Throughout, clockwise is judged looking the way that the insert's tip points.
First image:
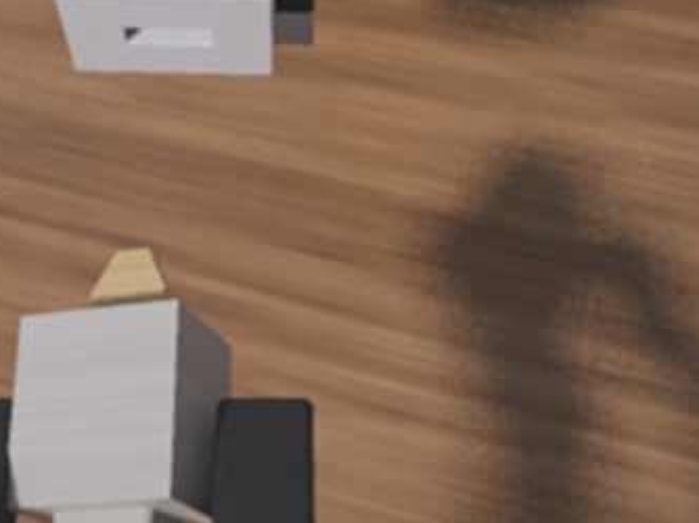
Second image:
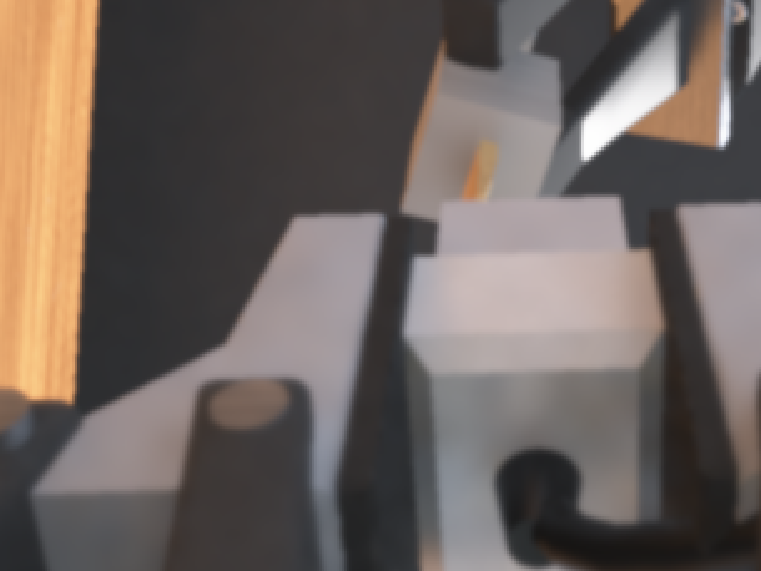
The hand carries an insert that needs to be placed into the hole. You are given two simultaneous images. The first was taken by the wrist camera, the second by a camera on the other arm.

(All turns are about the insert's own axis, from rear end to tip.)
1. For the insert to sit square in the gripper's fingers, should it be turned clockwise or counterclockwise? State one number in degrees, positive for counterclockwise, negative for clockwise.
-18

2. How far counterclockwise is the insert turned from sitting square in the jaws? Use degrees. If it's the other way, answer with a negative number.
18
